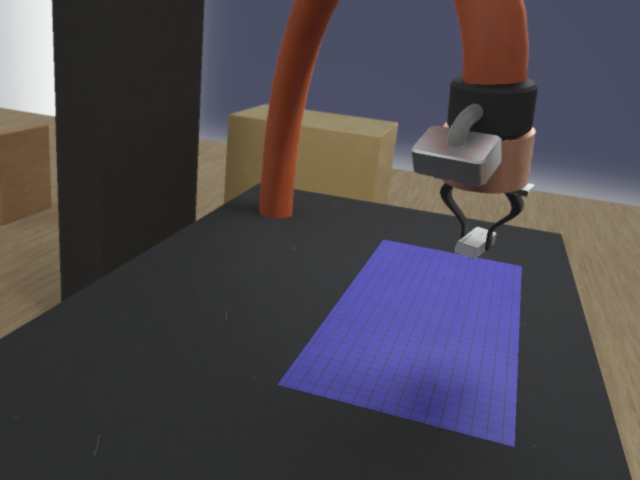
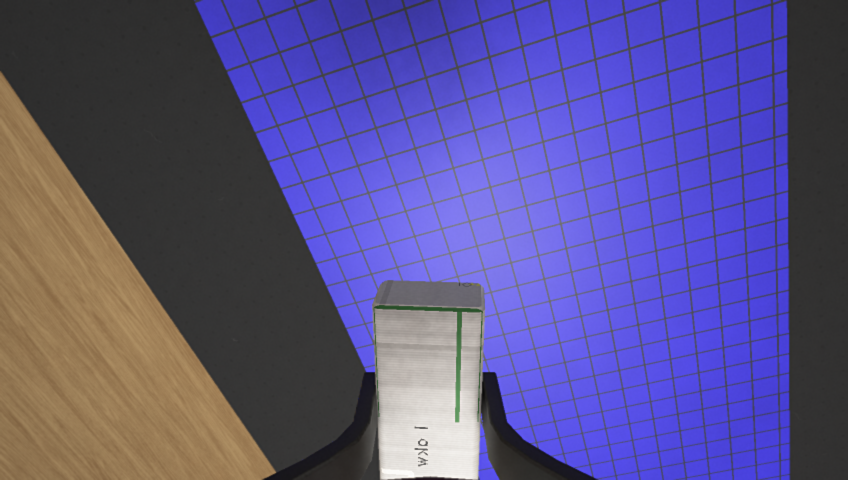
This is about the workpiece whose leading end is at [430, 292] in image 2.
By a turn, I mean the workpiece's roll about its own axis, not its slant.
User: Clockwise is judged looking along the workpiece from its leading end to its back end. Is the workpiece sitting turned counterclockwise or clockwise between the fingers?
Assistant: clockwise
